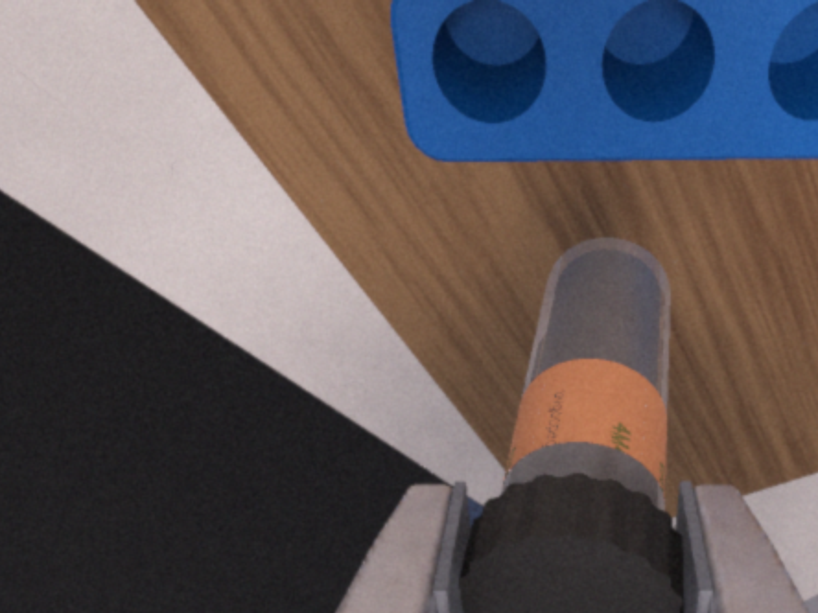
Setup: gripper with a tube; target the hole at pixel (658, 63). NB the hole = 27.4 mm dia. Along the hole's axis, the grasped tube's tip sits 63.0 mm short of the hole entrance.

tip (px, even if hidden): [608, 294]
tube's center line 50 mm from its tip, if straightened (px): [626, 454]
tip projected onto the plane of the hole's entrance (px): [593, 159]
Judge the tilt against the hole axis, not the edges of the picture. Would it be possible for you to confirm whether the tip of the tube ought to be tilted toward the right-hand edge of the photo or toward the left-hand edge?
It ought to be tilted toward the left-hand edge.
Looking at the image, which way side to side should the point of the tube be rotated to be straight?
Left
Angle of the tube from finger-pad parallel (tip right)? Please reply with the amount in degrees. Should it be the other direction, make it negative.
+5
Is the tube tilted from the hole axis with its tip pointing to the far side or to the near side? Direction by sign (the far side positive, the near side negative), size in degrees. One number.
+3
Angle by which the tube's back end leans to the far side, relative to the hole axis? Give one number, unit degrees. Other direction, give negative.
-3
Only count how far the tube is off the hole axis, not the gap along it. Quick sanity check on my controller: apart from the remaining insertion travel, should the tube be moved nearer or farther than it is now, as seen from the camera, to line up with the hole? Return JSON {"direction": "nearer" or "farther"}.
{"direction": "nearer"}
